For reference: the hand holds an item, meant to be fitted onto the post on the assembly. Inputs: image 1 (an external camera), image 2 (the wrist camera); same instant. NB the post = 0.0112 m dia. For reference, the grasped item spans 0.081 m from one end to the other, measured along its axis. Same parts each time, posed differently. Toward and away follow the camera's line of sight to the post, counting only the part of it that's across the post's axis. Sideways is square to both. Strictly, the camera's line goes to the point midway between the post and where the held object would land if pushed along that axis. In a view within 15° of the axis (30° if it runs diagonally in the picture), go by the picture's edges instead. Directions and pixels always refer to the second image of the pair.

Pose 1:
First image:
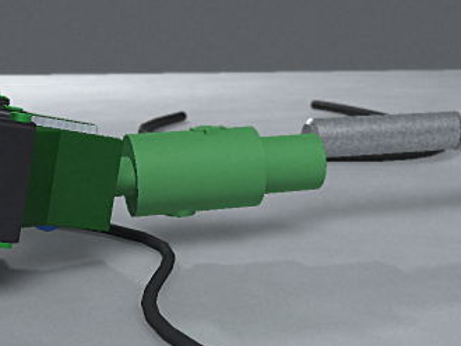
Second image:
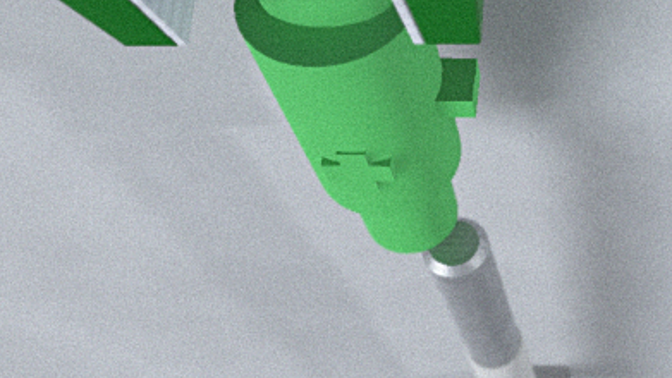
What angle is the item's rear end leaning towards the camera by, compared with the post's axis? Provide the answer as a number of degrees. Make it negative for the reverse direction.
0
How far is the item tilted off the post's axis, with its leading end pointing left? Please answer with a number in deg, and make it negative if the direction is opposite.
2
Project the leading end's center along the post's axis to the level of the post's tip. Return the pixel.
(413, 214)

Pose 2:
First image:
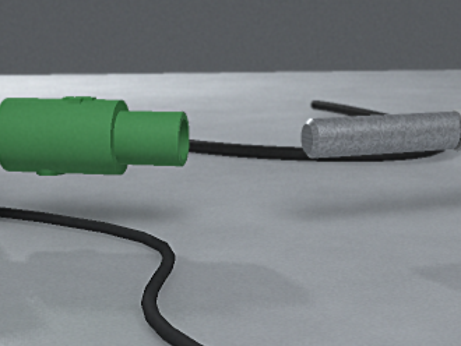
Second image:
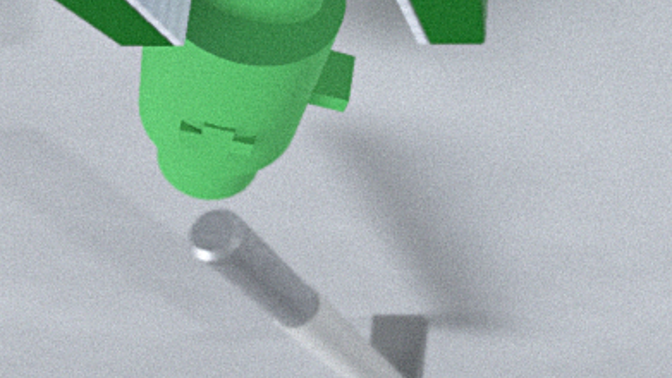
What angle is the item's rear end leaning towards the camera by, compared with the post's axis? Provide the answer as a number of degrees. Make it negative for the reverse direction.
23
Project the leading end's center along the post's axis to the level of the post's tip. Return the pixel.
(279, 232)

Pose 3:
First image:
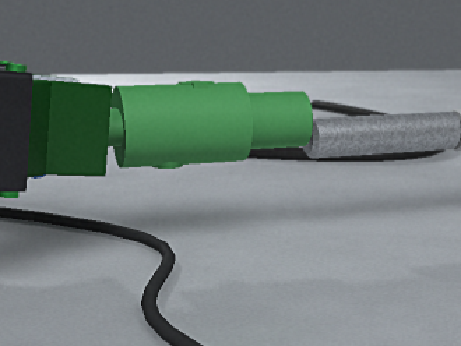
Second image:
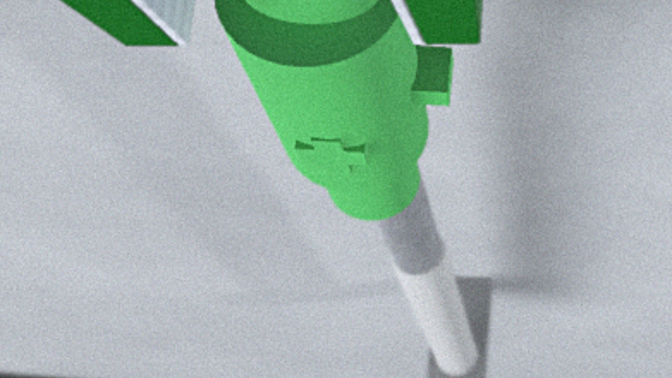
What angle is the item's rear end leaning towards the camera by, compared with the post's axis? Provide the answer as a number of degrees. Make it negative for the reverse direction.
1
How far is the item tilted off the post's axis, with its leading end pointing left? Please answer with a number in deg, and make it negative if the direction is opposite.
2
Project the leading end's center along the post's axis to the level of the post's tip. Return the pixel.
(375, 183)
